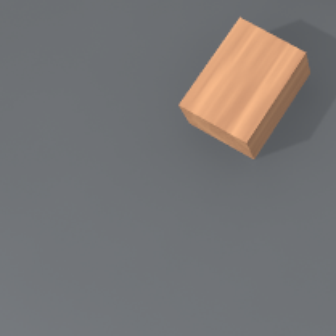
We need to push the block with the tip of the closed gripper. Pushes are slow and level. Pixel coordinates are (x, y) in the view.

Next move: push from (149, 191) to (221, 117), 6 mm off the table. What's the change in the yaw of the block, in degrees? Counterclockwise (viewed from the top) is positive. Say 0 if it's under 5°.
0
